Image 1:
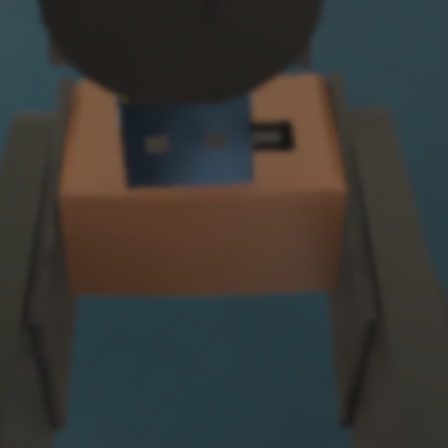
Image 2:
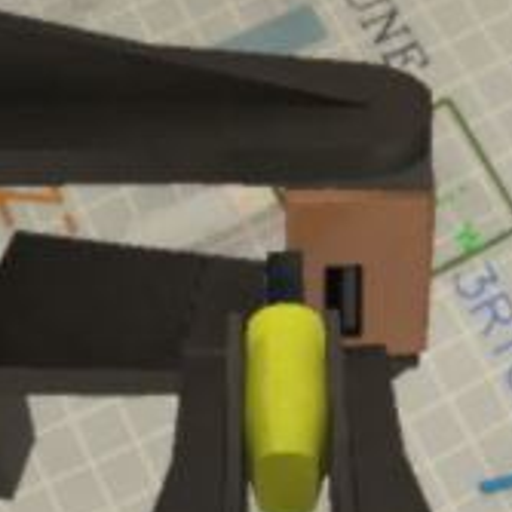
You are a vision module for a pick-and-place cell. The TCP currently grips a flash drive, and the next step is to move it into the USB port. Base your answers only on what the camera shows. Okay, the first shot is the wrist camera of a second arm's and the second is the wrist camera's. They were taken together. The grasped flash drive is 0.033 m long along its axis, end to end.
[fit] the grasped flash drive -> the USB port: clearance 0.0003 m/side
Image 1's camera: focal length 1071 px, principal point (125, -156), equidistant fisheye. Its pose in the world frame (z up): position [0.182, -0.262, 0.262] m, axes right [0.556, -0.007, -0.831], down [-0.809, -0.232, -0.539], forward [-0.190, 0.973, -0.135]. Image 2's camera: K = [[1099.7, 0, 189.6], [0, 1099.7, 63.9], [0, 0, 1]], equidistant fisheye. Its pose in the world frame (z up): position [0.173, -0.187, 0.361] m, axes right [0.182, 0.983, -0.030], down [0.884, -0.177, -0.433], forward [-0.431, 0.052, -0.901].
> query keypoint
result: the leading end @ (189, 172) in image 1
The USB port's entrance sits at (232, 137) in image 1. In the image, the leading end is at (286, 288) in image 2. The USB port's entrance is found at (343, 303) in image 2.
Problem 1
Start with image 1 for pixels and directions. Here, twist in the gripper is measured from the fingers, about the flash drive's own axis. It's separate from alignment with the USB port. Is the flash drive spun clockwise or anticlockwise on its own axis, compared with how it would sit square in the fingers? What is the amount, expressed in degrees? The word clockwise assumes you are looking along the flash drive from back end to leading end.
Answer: 0°

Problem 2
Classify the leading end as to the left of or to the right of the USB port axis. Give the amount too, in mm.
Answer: left, 4.3 mm

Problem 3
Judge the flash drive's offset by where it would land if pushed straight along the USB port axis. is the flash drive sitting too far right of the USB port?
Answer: no

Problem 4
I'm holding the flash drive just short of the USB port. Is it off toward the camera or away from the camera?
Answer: It's off toward the camera.

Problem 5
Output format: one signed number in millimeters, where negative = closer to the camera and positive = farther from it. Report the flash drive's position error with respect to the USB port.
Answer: -7.4

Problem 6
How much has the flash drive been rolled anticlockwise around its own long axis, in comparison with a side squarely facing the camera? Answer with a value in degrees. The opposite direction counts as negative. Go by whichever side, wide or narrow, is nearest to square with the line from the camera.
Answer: -2

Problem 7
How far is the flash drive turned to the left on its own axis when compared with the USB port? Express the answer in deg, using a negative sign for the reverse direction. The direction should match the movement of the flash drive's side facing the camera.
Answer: 0

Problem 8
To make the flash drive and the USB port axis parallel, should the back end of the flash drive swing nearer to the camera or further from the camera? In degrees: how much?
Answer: further, 1°

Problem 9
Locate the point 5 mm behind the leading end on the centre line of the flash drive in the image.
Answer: (186, 132)

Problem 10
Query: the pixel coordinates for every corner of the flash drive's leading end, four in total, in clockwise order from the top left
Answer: (127, 159), (251, 153), (254, 185), (125, 191)

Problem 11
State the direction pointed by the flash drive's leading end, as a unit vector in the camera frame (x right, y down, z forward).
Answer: [0.08, 0.91, 0.41]

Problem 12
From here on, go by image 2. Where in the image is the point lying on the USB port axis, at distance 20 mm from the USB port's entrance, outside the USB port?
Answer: (353, 415)

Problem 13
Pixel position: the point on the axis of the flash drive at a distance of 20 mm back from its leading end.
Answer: (286, 398)

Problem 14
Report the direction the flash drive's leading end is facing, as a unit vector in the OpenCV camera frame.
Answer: [0.07, -0.44, 0.89]

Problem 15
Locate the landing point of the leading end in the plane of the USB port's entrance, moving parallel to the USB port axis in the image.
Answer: (285, 278)

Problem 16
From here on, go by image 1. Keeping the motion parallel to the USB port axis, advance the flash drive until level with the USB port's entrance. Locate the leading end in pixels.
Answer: (189, 186)
